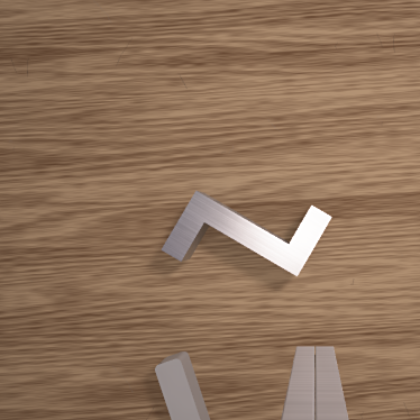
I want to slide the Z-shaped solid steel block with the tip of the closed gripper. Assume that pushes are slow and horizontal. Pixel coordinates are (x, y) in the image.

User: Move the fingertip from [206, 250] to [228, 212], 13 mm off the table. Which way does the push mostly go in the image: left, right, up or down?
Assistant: up

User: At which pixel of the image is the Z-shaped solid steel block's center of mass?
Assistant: [248, 233]

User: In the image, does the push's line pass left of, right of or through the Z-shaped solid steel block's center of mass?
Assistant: Left of it

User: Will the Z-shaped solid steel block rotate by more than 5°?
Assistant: Yes.
